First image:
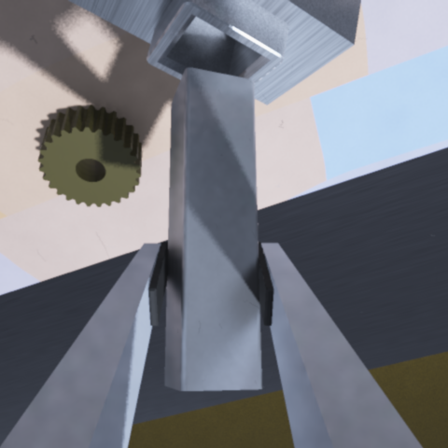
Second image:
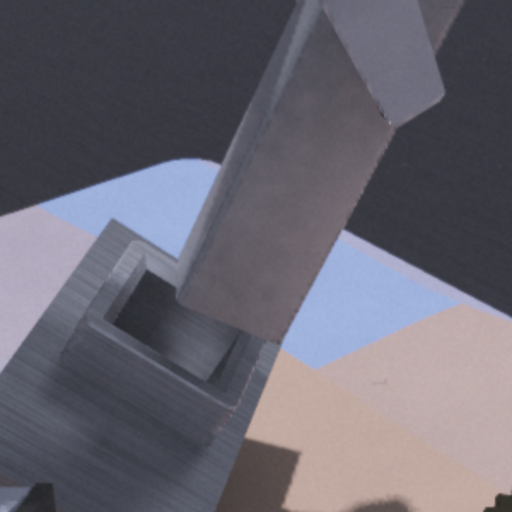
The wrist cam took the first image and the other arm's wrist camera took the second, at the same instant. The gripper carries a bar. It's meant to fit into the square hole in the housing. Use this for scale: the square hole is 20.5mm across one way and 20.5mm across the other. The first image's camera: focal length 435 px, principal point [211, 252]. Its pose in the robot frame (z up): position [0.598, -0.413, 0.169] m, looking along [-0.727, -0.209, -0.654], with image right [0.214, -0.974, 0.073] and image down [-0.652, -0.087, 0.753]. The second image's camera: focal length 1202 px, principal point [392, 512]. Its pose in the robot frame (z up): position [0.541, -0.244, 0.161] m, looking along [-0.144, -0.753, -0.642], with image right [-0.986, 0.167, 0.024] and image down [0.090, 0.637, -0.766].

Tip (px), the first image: [210, 94]
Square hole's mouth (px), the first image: [211, 61]
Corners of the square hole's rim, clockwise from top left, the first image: [195, 21], [261, 60], [224, 92], [164, 61]
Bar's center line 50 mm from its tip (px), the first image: [210, 261]
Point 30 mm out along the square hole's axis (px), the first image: [188, 157]
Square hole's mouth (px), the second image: [184, 320]
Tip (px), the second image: [229, 299]
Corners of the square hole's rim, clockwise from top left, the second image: [150, 261], [246, 322], [219, 382], [115, 319]
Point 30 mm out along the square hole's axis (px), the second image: [264, 195]
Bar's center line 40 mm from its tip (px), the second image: [329, 98]
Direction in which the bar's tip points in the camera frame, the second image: [-0.48, 0.74, 0.47]
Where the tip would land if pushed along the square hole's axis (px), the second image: [213, 323]
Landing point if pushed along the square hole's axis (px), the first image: [215, 75]

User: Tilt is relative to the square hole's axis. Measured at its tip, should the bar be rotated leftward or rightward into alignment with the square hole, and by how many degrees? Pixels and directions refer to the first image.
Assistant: Rightward, 12°

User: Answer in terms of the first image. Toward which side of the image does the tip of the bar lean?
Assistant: Left

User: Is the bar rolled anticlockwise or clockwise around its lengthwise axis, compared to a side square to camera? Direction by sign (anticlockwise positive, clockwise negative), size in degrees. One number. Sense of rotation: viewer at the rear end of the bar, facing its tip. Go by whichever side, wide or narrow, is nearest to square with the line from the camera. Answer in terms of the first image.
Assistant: -17

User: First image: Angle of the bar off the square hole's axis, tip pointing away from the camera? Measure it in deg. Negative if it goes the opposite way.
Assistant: +2

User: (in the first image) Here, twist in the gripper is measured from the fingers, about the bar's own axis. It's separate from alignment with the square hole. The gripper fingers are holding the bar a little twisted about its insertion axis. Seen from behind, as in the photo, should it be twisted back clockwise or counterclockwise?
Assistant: Counterclockwise

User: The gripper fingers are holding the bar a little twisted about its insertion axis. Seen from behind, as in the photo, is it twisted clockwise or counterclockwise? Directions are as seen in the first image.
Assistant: Clockwise

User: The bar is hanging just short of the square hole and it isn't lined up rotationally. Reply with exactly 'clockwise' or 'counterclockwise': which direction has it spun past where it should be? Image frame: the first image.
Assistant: counterclockwise

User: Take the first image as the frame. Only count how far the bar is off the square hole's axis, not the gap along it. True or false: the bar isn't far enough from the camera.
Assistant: False

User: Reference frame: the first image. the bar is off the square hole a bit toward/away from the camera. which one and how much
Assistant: away, 5.9 mm

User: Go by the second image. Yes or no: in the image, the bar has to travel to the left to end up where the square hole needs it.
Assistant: Yes

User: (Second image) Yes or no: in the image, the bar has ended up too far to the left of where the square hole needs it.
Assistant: No
